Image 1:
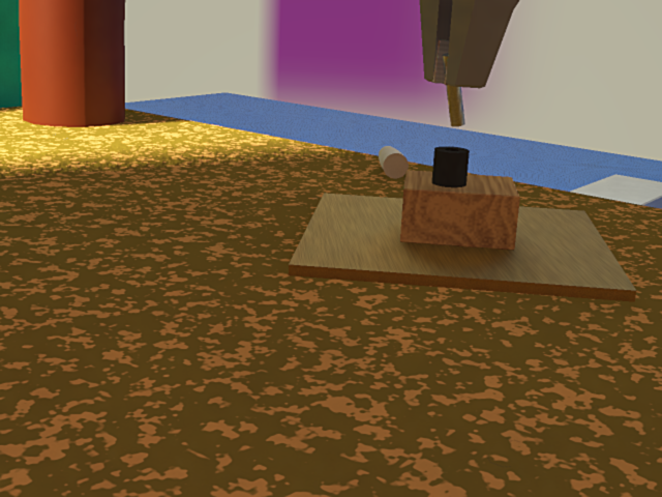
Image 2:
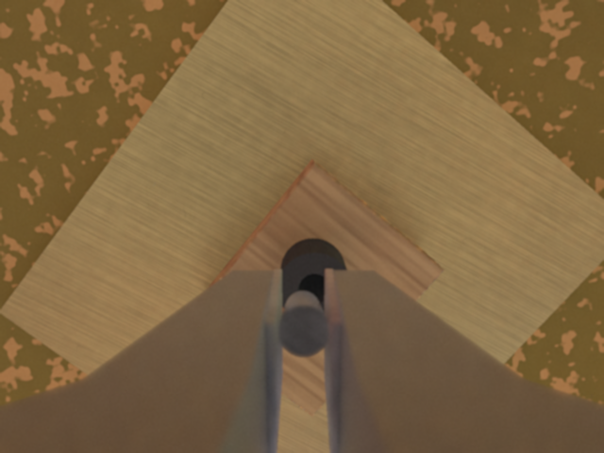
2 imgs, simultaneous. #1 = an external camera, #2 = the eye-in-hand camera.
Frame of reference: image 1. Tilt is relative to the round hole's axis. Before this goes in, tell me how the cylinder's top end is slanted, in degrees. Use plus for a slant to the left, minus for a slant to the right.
+11°

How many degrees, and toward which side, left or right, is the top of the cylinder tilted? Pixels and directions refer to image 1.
11 degrees, left

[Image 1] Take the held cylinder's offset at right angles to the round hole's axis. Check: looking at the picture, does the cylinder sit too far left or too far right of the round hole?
Too far right

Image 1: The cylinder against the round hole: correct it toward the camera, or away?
away

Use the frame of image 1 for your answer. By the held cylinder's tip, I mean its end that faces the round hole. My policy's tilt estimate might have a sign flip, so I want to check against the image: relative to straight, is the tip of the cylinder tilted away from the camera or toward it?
The tip is tilted away from the camera.
